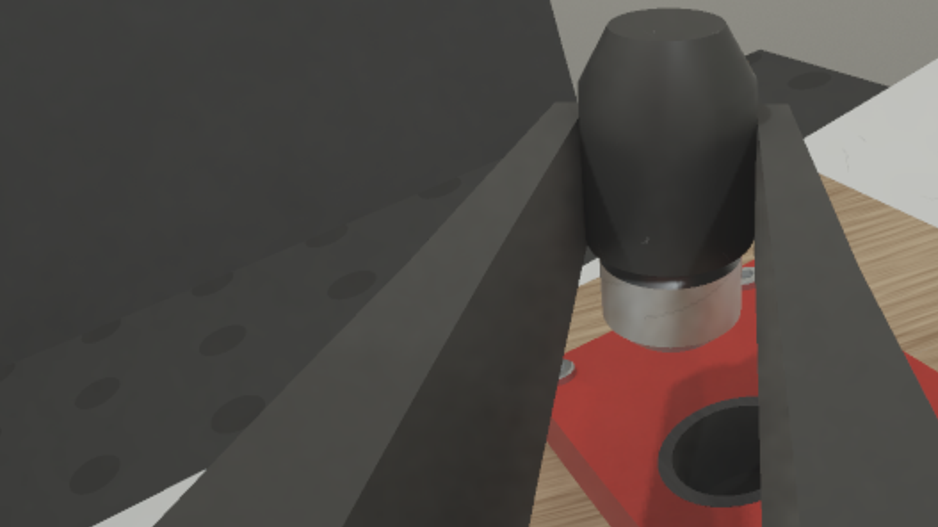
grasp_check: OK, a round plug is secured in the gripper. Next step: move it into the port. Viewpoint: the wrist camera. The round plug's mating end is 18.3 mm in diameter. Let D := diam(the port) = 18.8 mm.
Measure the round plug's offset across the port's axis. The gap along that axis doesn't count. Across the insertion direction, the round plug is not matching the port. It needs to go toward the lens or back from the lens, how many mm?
Toward the lens, 4.0 mm.
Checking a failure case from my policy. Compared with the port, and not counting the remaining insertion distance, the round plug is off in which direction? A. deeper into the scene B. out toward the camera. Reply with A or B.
A
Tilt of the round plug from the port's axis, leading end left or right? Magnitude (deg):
left, 12°
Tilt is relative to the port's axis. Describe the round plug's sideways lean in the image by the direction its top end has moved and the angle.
Right, 12°
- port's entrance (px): (736, 448)
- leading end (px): (672, 324)
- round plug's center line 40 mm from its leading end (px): (666, 35)
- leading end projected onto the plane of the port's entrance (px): (704, 438)
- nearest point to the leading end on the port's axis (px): (706, 333)
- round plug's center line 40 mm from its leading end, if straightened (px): (596, 44)
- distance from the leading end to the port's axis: 5.7 mm
